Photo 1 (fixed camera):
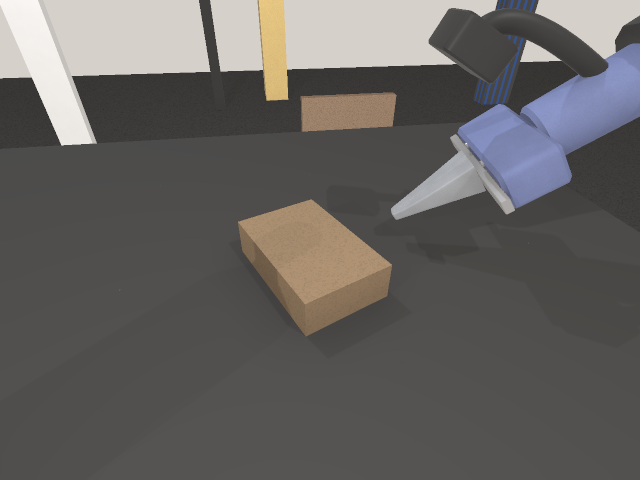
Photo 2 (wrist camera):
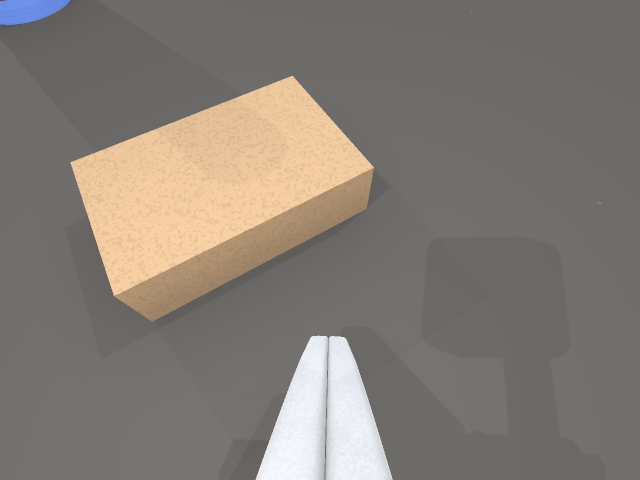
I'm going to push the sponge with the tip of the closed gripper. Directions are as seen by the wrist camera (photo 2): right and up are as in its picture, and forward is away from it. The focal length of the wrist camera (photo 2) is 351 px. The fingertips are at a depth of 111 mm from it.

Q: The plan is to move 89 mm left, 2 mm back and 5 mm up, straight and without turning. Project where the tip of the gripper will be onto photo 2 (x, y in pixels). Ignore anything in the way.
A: [42, 328]

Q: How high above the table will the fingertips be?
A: 30 mm

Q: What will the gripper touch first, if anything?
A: Nothing

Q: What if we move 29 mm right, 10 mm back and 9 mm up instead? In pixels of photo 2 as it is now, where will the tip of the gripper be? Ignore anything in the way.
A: [431, 321]

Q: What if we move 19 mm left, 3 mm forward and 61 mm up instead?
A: [267, 150]
